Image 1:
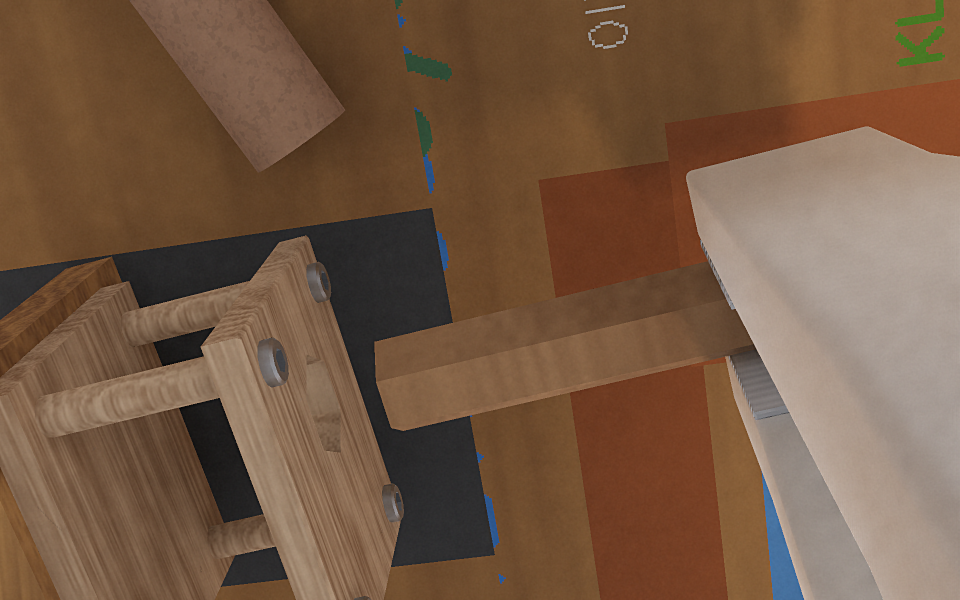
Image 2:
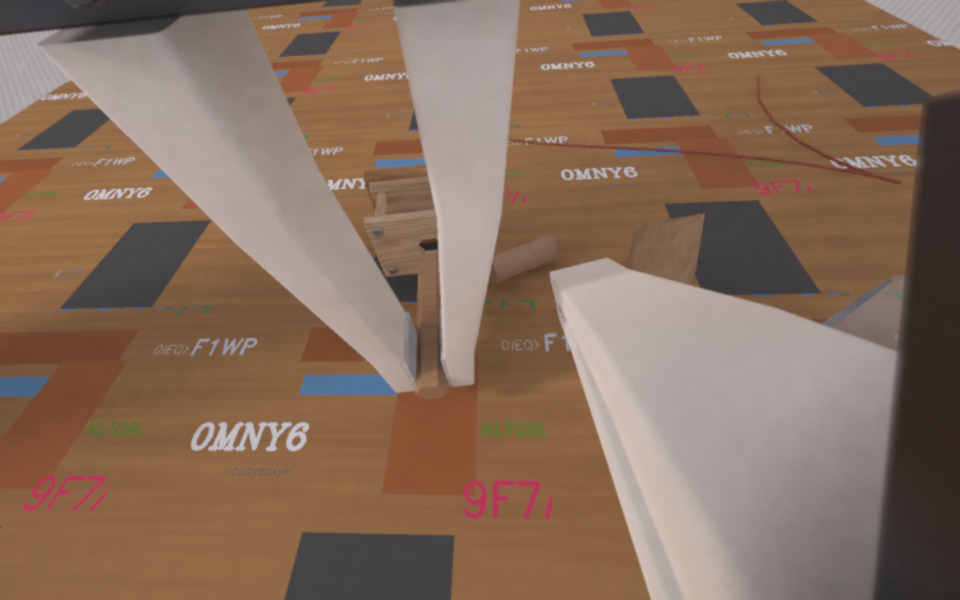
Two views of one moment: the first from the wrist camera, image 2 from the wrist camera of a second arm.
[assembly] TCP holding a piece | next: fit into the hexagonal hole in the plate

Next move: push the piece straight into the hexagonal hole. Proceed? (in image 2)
Yes. It's lined up and straight, so guide it straight in.
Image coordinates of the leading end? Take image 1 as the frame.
(389, 386)
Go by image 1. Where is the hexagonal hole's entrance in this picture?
(324, 404)
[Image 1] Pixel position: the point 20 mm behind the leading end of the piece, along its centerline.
(540, 351)
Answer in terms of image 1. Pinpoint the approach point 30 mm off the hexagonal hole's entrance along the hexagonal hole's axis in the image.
(550, 350)
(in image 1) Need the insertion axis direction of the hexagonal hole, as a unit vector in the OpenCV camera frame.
[-0.96, 0.23, 0.13]
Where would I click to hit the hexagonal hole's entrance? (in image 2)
(430, 247)
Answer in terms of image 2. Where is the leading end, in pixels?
(431, 260)
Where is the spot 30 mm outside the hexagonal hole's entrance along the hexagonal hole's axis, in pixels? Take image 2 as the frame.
(430, 293)
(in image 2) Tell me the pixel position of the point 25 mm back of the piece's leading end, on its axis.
(431, 300)
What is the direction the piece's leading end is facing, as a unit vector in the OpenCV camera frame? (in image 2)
[-0.08, -0.80, 0.60]
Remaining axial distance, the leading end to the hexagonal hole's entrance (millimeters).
9 mm
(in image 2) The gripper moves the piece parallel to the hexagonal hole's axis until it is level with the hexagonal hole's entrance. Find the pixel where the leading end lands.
(430, 247)
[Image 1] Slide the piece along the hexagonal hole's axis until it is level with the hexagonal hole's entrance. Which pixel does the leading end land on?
(323, 402)
